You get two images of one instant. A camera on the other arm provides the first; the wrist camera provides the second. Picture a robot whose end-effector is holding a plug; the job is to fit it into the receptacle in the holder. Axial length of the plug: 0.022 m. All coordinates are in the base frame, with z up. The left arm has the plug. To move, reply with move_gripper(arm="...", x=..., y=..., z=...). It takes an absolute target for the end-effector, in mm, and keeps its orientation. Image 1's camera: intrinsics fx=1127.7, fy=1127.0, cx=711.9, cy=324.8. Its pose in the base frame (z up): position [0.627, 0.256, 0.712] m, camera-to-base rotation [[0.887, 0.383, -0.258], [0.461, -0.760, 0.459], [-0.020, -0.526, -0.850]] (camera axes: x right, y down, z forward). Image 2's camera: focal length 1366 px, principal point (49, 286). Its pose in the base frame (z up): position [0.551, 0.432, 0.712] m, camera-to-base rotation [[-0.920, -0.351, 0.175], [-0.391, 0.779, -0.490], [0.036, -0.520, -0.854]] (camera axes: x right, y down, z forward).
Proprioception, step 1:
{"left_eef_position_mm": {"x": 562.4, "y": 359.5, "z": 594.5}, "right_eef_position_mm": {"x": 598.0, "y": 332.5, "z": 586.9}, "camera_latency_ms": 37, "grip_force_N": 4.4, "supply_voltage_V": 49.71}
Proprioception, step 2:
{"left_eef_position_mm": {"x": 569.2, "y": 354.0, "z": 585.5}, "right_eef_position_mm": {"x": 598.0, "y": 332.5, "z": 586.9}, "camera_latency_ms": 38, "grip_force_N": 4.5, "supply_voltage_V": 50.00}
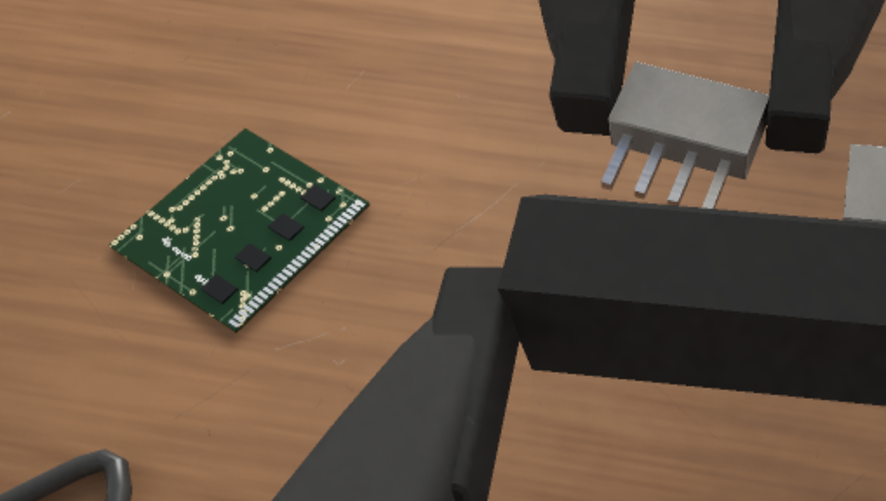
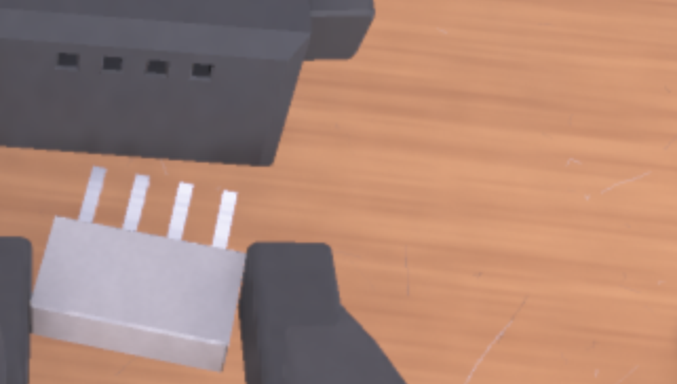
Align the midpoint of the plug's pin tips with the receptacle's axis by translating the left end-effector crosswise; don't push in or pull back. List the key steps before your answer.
Now at {"x": 569.2, "y": 354.0, "z": 585.5}
Move by {"x": 4.4, "y": 0.9, "z": 9.4}
x: 569.2 + 4.4 = 573.6
y: 354.0 + 0.9 = 354.9
z: 585.5 + 9.4 = 594.9
So: move_gripper(arm="left", x=573.6, y=354.9, z=594.9)
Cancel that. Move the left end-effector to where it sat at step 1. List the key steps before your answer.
Now at {"x": 569.2, "y": 354.0, "z": 585.5}
Move by {"x": -6.8, "y": 5.5, "z": 9.0}
x: 569.2 - 6.8 = 562.4
y: 354.0 + 5.5 = 359.5
z: 585.5 + 9.0 = 594.5
So: move_gripper(arm="left", x=562.4, y=359.5, z=594.5)
